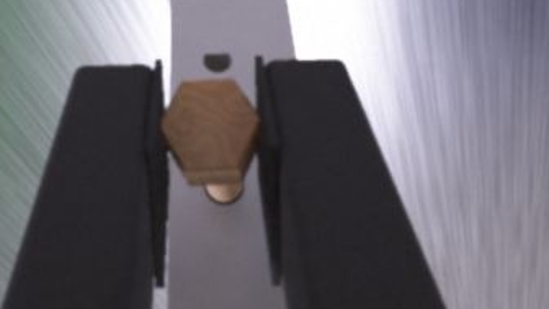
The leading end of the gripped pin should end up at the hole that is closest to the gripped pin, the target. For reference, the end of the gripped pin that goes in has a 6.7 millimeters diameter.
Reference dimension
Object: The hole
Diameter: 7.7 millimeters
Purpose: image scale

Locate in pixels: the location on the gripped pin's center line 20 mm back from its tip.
(215, 146)
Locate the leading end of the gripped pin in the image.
(224, 182)
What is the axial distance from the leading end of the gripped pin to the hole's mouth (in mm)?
3
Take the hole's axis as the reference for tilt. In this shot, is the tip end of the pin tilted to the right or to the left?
It's tilted to the right.
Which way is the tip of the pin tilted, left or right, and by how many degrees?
Right, 3.8 degrees
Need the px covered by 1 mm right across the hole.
5.4
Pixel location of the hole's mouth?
(224, 184)
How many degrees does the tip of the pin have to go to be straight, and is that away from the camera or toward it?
11.1°, toward the camera
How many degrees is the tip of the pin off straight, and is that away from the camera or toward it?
11.1°, away from the camera
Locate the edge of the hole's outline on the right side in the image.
(244, 184)
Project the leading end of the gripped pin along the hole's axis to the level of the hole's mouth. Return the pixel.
(224, 188)
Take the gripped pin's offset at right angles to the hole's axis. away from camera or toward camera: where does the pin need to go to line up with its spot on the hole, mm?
away from camera, 1 mm
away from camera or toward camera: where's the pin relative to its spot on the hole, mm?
toward camera, 1 mm
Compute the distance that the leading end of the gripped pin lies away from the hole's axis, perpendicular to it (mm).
1
